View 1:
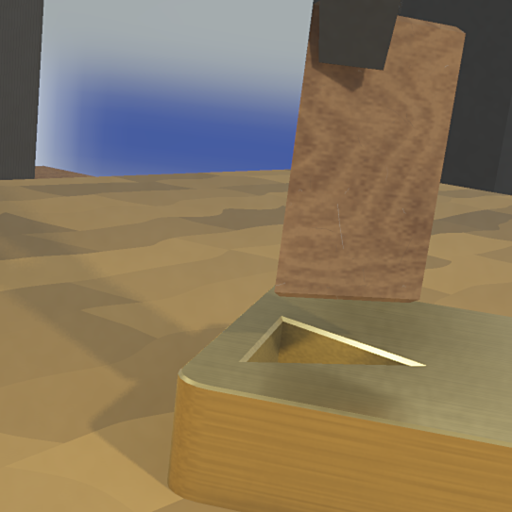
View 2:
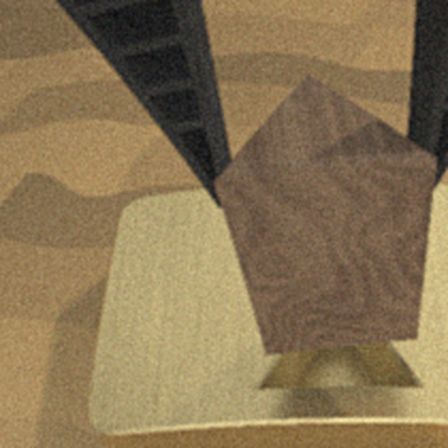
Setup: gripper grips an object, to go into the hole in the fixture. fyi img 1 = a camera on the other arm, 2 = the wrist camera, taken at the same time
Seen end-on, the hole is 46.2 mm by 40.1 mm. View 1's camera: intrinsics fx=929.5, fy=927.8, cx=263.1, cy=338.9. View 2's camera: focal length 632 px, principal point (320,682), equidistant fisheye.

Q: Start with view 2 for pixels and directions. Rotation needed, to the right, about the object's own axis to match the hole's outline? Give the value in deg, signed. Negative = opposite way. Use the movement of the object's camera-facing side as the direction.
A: -5
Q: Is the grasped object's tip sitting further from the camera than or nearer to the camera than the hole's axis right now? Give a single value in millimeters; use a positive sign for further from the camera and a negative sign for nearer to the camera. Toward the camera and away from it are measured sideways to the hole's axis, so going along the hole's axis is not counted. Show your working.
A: View 2: tip at (337,315), hole at (337,346)
View 1: tip at (327,290), hole at (315,346)
Let g be the gap along the axis, d the offset away from view 2's camera, and s the offset to the right in view 2
s ≈ 0.0 mm
In view 2 it looks 9.1 mm out along the axis: 0.55 g + 0.84 d = 9.1
In view 1 it looks 14.4 mm out along the axis: 0.96 g - 0.04 d - 0.27 s = 14.4
Solving: g = 15.0 mm, d = 1.0 mm
=> 1.0
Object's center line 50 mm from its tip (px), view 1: (357,88)
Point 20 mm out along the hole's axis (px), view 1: (326,270)
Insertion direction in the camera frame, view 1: [-0.12, 0.95, 0.27]
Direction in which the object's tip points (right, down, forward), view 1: [-0.13, 0.96, 0.23]
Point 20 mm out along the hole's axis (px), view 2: (337,307)
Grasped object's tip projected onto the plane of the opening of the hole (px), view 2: (337,344)
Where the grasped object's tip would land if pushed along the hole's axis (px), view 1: (319,346)
